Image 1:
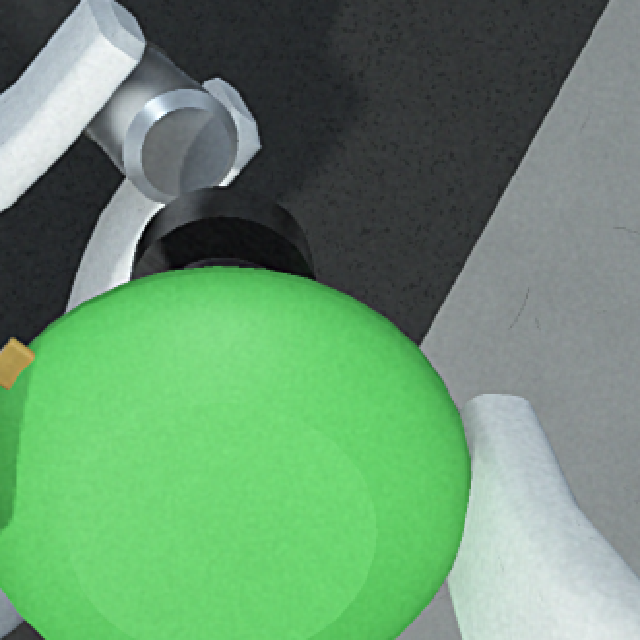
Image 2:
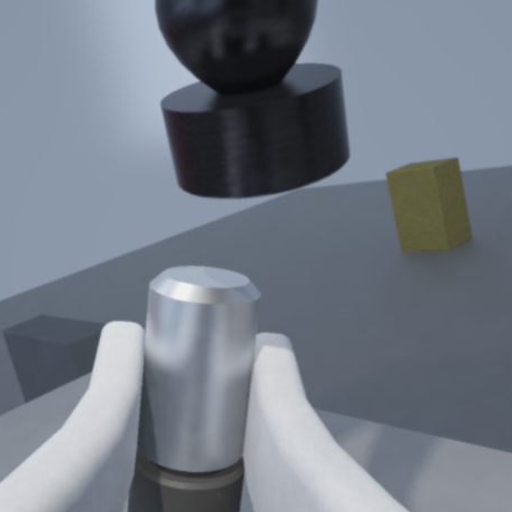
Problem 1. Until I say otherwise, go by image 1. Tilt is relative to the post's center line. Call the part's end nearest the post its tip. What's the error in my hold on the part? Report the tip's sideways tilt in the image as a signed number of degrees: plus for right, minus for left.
20°
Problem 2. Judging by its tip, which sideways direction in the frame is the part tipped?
Right
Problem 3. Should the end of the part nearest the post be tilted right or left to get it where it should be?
left
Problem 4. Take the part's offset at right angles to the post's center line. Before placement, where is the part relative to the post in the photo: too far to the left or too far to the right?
It's too far to the left.
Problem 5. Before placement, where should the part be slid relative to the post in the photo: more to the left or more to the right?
It should be slid more to the right.
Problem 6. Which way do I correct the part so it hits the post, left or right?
right
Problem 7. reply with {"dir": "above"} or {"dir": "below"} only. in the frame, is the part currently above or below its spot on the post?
{"dir": "below"}
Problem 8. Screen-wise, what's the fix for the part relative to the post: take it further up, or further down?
Take it further up on the screen.
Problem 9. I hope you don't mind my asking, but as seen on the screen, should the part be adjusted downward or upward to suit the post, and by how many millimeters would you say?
Upward, 9.4 mm
